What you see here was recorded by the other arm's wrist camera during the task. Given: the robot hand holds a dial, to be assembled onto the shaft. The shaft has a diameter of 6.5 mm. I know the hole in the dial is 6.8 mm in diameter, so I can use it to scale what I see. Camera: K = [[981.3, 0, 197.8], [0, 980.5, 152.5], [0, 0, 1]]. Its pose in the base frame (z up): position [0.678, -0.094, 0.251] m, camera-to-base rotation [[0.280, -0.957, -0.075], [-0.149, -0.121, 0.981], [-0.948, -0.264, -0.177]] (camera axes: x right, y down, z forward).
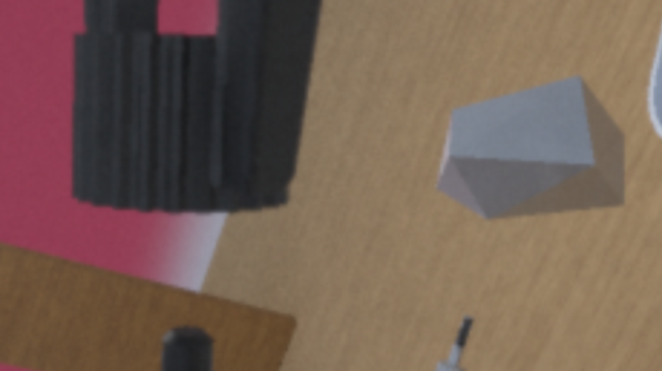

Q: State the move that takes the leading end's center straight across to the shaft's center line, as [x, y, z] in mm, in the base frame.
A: [0.4, 0.1, -1.7]
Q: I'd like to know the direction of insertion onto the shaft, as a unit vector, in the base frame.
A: [-0.97, 0.00, -0.24]
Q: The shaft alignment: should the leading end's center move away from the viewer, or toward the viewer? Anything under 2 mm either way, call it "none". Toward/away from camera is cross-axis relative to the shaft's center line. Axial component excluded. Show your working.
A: Leading end at [180, 197], shaft at [188, 330]
Gap along the axis ≈ 17.1 mm
Pushed straight on, it lands at [174, 330]
Its miss has a component of 0.8 px toward the viewer
Scale that way ≈ 2.34 px/mm
Offset = 0.8 / 2.34 = 0.3 mm
Answer: none
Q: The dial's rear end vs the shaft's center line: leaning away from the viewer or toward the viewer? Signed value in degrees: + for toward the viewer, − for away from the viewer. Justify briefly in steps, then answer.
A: If it were straight, the dial would be seen about 81° from end-on
It's seen about 82° from end-on
Its rear end leans 82 - 81 = 1° away from the viewer, so its leading end points toward the viewer
Answer: -1
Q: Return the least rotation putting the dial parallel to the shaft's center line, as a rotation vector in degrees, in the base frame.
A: [0, 1, -1]
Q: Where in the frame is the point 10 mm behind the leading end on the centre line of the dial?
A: [182, 117]
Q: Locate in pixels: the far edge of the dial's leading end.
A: [181, 185]
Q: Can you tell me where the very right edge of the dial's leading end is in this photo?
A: [280, 200]
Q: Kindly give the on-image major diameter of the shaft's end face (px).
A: 34 px
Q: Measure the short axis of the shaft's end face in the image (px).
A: 10 px
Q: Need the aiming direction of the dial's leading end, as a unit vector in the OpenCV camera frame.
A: [-0.03, 1.00, 0.09]
